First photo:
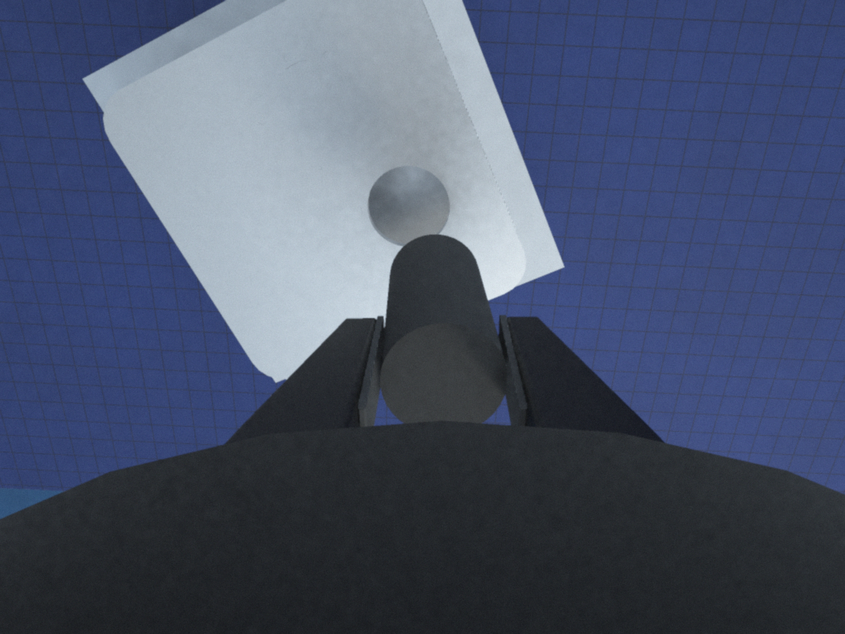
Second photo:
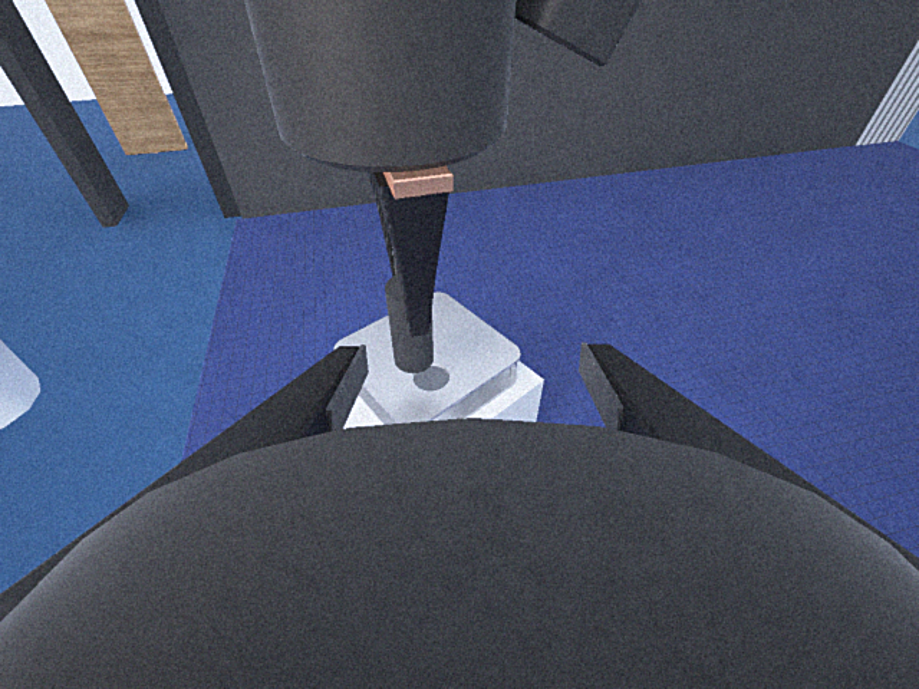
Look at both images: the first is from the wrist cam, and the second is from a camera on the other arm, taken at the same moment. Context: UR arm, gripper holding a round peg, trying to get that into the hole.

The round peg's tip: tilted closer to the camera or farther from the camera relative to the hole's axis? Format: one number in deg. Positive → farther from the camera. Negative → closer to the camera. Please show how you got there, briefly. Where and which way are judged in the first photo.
If it were straight, the round peg would be seen about 22° from end-on
It's seen about 21° from end-on
Its tail end leans 22 - 21 = 1° closer to the camera, so its tip points farther from the camera
Answer: 1

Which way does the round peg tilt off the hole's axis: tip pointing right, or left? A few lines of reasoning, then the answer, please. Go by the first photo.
Tip at [434, 277]
50 mm back along its center line: [443, 372]
If it were straight, that would be at [433, 376]
The difference has a component of 9.7 px right
At about 5.41 px/mm, that's 9.7 / 5.41 = 1.8 mm
Its tail end leans asin(1.8 / 50) = 2° that way, so its tip points left
Answer: left

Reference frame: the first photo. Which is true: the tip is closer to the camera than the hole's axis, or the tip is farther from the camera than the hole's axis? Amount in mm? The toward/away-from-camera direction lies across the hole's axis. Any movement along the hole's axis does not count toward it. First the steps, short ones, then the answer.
The first photo: tip at [434, 277], hole at [408, 207]
The second photo: tip at [414, 358], hole at [431, 376]
Let g be the gap along the axis, d the offset away from the first photo's camera, and s the offset to the right in the first photo
s ≈ 8.6 mm
In the first photo it looks 16.4 mm out along the axis: 0.27 g + 0.96 d - 0.08 s = 16.4
In the second photo it looks 11.4 mm out along the axis: 0.66 g - 0.07 d - 0.75 s = 11.4
Solving: g = 28.1 mm, d = 9.9 mm
Answer: farther, 9.9 mm

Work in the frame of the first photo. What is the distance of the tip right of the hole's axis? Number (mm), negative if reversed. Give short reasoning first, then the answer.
Tip at [434, 277], hole at [408, 207]
Gap along the axis ≈ 28.1 mm
Pushed straight in, it lands at [435, 242]
Its miss has a component of 29.4 px right
Scale that way ≈ 3.41 px/mm
Offset = 29.4 / 3.41 = 8.6 mm
Answer: 8.6
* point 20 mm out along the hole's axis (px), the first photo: [405, 227]
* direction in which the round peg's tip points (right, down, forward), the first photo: [-0.01, -0.41, 0.91]
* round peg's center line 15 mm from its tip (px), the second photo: [412, 340]
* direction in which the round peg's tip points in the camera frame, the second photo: [-0.02, 0.69, 0.72]
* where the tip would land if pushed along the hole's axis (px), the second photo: [417, 389]
